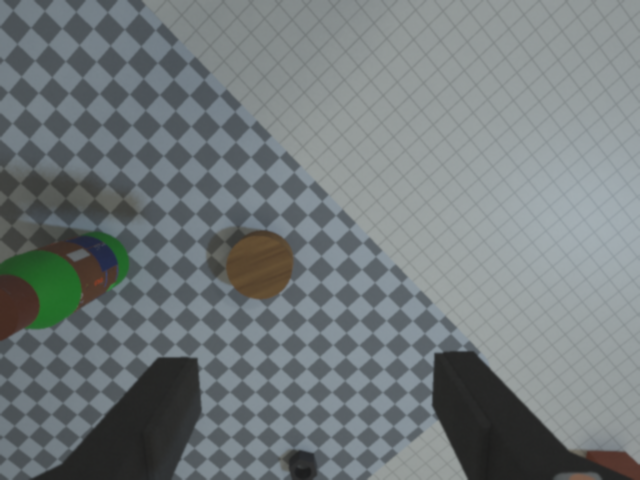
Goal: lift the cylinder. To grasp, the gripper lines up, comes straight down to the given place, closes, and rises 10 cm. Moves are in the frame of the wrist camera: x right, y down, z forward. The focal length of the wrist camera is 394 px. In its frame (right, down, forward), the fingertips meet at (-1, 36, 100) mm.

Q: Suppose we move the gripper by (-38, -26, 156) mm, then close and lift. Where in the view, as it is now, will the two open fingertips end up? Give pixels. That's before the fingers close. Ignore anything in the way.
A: (214, 255) and (305, 254)

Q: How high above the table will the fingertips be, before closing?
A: 13 mm

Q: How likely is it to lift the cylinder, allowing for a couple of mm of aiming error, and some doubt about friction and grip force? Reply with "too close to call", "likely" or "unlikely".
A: likely

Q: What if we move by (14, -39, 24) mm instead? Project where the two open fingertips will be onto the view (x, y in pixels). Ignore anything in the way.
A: (268, 231) and (455, 228)

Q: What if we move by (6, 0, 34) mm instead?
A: (249, 346) and (422, 343)
